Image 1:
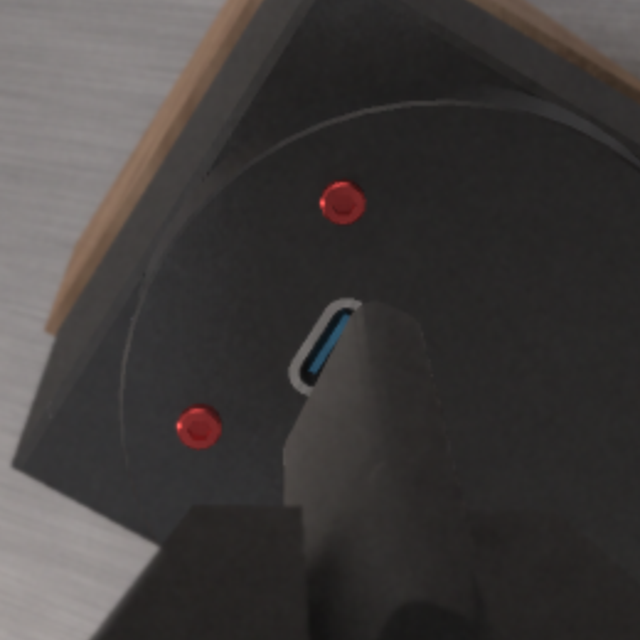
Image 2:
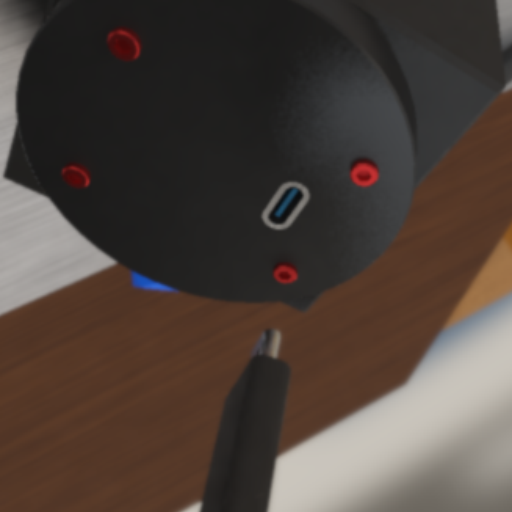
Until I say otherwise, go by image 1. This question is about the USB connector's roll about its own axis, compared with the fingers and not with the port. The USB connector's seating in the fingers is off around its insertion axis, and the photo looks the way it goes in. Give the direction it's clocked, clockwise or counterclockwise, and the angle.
clockwise, 24°
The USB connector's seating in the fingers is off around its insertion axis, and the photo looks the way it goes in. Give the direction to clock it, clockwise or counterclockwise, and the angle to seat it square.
counterclockwise, 24°
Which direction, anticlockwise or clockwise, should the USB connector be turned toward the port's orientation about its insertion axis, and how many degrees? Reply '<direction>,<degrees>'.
clockwise,5
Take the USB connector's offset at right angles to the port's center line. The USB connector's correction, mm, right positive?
-1.5 mm
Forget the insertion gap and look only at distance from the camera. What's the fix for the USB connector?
Move it away from the camera.
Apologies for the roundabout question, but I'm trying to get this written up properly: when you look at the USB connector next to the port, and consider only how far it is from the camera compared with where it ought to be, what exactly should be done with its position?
Move it farther from the camera
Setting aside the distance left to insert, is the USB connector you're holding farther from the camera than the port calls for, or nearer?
Nearer
